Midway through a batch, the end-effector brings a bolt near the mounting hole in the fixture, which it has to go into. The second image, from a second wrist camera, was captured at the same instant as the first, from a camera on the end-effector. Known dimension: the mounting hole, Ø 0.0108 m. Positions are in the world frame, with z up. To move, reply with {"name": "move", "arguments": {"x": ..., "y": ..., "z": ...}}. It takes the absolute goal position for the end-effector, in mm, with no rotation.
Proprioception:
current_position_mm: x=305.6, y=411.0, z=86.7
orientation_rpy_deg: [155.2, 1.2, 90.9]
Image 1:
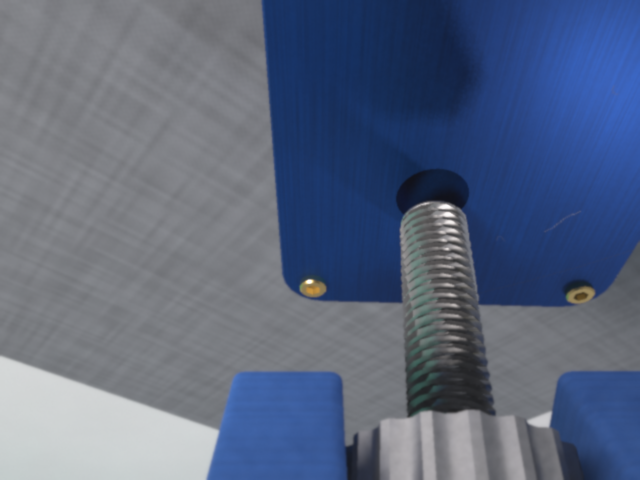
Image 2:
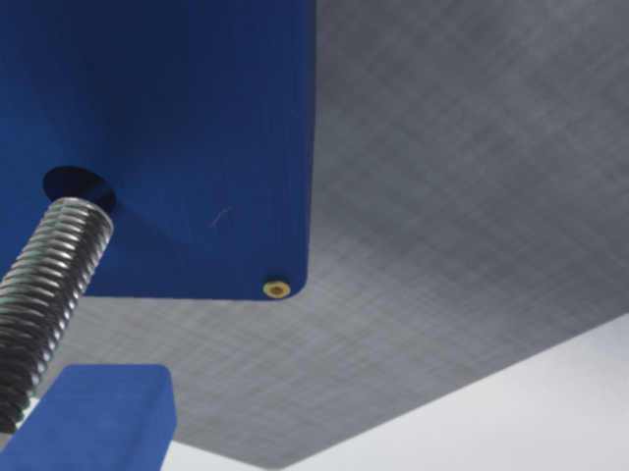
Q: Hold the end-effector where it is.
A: {"name": "move", "arguments": {"x": 305.6, "y": 411.0, "z": 86.7}}

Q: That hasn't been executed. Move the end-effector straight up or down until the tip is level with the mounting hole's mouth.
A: {"name": "move", "arguments": {"x": 305.6, "y": 411.0, "z": 84.2}}

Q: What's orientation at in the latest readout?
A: [155.2, 1.2, 90.9]
